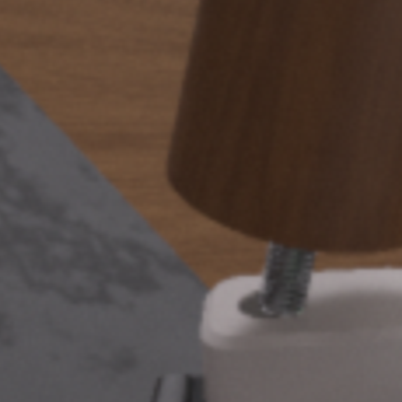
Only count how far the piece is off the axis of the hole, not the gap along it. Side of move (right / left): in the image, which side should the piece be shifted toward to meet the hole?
Left
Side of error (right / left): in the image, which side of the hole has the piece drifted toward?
Right
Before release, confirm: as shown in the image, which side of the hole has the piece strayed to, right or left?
Right
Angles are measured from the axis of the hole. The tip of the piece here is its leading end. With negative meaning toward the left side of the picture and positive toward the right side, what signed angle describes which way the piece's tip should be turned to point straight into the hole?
+13°
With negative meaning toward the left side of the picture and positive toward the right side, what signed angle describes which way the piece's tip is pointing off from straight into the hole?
-13°
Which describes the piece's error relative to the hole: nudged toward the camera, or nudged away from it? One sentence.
It's nudged toward the camera.
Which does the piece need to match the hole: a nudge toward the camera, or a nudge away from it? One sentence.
It needs a nudge away from the camera.
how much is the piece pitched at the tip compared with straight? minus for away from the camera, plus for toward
-4°
